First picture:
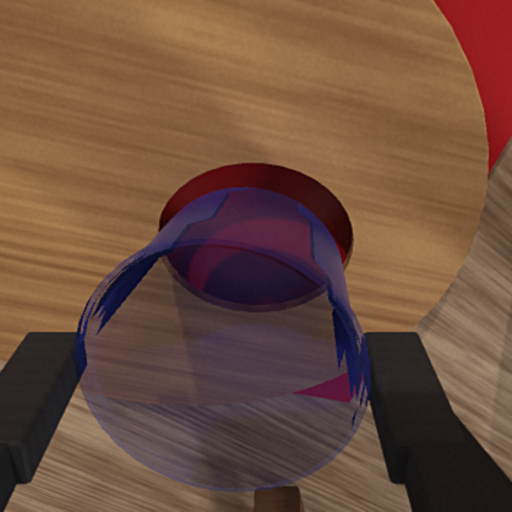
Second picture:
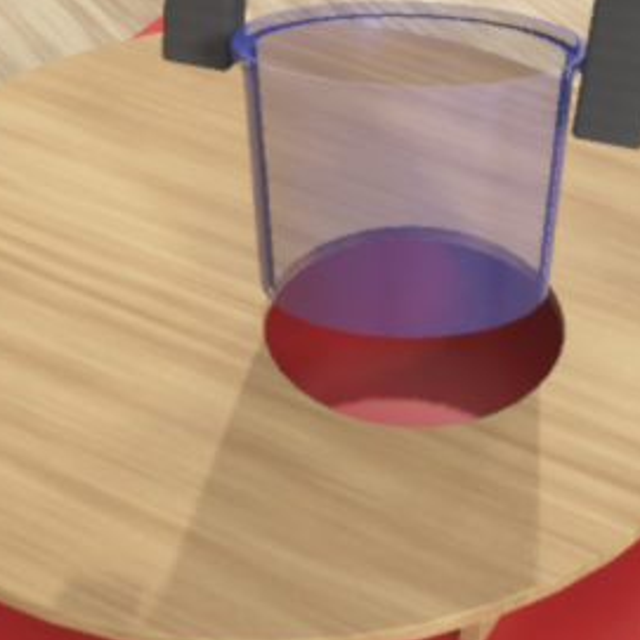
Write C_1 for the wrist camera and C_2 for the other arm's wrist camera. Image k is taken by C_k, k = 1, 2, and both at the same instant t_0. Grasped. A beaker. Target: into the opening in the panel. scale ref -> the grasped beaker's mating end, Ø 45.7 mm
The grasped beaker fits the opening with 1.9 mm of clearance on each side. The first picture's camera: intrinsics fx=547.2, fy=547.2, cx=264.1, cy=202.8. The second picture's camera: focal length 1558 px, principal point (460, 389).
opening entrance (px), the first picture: (255, 245)
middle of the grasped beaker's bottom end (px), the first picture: (247, 277)
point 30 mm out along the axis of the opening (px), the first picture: (249, 340)
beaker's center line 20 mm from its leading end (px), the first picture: (234, 322)
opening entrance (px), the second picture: (414, 319)
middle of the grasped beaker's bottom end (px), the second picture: (405, 277)
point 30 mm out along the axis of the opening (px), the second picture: (420, 169)
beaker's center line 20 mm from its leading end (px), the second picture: (407, 156)
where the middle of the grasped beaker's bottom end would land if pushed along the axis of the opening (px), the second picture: (403, 324)
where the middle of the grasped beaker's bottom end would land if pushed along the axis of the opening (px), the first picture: (249, 250)

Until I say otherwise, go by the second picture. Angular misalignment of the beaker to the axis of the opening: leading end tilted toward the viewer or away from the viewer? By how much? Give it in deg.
toward, 18°

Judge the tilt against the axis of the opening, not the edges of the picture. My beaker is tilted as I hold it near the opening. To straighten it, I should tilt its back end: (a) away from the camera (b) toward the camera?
b

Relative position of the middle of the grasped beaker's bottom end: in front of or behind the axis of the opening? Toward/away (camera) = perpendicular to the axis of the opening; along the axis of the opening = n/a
in front

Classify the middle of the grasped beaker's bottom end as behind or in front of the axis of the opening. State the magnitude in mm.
in front, 1.2 mm

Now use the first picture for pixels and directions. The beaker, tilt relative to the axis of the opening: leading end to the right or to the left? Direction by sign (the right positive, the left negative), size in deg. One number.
6

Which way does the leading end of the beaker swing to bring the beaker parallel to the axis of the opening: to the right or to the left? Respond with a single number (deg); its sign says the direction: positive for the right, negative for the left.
-6

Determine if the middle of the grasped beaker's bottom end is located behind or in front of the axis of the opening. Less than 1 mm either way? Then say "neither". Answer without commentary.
behind

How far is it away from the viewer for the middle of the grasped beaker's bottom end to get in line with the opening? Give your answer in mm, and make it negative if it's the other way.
-1.7
